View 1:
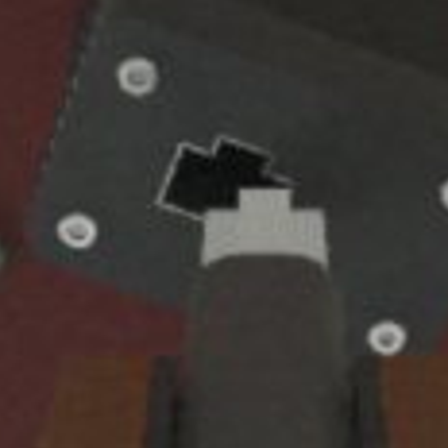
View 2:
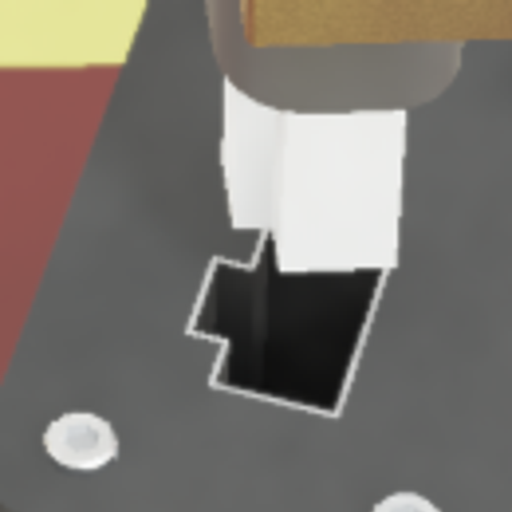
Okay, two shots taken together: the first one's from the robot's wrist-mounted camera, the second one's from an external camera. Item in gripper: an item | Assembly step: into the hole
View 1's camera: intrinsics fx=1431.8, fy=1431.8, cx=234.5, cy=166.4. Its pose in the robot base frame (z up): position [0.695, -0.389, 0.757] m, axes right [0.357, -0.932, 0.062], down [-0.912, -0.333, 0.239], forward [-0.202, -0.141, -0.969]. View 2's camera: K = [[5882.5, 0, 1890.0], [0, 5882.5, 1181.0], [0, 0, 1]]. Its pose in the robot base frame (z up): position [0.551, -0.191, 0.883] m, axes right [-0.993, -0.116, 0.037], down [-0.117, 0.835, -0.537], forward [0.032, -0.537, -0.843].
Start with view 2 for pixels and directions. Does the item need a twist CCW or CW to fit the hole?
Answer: It needs a 22° twist CW.
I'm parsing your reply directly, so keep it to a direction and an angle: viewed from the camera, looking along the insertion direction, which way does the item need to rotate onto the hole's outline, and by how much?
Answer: clockwise 22°
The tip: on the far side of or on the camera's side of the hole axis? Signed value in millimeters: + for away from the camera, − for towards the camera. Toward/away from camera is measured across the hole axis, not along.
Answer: 4
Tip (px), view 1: (264, 237)
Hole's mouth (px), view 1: (225, 193)
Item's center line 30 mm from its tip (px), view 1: (264, 411)
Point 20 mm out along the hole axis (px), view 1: (220, 290)
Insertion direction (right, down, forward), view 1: [0.02, -0.43, 0.90]
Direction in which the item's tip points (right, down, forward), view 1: [0.02, -0.43, 0.90]
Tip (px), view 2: (324, 194)
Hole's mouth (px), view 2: (301, 321)
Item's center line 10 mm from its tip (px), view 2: (329, 83)
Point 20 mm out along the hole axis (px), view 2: (311, 101)
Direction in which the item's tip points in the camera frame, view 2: [-0.25, 0.50, 0.83]
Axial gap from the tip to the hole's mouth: 7 mm
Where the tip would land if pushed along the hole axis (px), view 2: (321, 265)
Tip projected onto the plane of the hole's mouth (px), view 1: (264, 207)
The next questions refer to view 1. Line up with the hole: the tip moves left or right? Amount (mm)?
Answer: Left, 4 mm
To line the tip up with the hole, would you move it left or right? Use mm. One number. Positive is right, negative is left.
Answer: -4
